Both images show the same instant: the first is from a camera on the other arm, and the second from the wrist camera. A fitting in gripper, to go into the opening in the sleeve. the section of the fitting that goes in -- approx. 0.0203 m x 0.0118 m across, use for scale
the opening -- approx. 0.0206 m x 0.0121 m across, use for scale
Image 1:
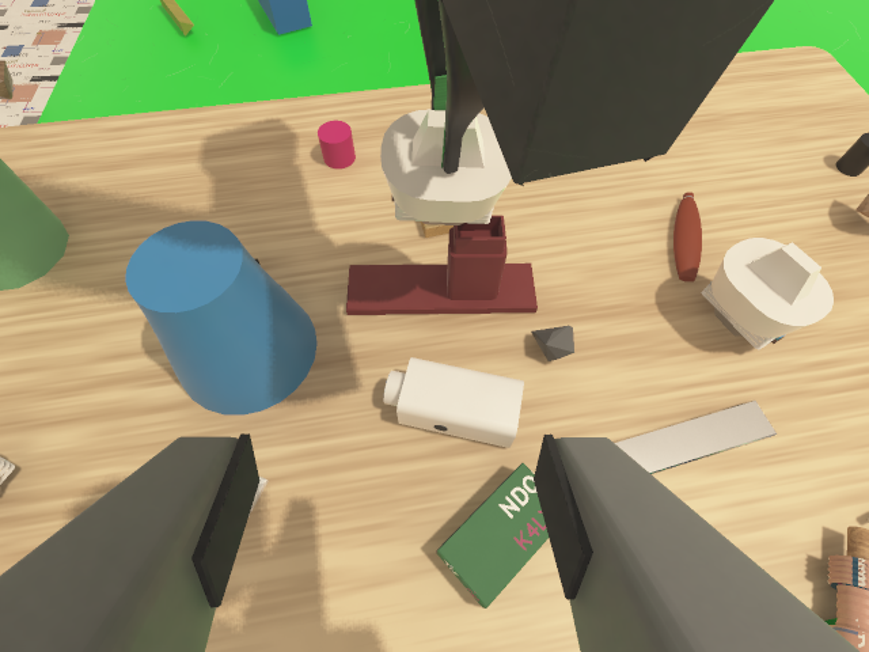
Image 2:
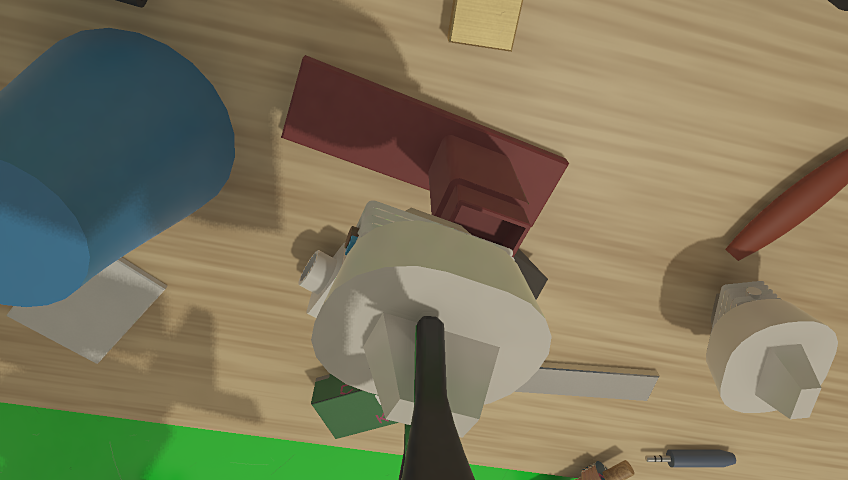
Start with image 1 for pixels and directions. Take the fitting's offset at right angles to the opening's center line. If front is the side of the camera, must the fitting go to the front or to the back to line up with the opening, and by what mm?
To the back, 2 mm.
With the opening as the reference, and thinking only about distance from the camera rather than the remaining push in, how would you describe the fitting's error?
Closer to the camera than the target
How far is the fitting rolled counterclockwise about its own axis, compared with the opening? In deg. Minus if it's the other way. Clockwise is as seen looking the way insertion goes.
-2
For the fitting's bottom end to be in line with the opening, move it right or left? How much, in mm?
Right, 18 mm
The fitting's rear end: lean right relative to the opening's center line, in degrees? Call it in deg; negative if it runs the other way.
3
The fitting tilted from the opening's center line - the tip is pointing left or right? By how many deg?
Left, 3°
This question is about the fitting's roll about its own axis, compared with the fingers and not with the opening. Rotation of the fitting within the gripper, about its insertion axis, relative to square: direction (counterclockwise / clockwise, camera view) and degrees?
clockwise, 16°
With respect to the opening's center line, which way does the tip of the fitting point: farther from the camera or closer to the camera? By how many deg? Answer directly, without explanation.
Farther, 8°
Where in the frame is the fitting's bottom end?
[441, 216]
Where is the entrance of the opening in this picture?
[479, 226]
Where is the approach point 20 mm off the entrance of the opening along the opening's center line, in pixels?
[484, 195]
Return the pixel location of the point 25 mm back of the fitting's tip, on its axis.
[445, 181]
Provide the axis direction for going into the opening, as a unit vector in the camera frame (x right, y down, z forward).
[-0.01, 0.48, 0.88]
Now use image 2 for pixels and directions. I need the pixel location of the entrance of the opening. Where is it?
[485, 233]
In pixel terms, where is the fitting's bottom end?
[429, 227]
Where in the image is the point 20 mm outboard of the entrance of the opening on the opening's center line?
[495, 272]
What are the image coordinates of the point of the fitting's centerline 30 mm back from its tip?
[430, 308]
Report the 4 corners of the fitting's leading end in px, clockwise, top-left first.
[411, 207], [460, 225], [447, 247], [399, 230]
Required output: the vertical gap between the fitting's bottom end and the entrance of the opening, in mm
7 mm
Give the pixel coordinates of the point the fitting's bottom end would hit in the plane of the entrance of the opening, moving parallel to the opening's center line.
[428, 215]
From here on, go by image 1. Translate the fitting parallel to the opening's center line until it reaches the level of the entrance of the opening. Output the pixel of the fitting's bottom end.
[441, 227]
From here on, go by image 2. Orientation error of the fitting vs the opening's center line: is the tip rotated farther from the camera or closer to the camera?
Closer
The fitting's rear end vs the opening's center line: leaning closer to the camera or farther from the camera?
Farther
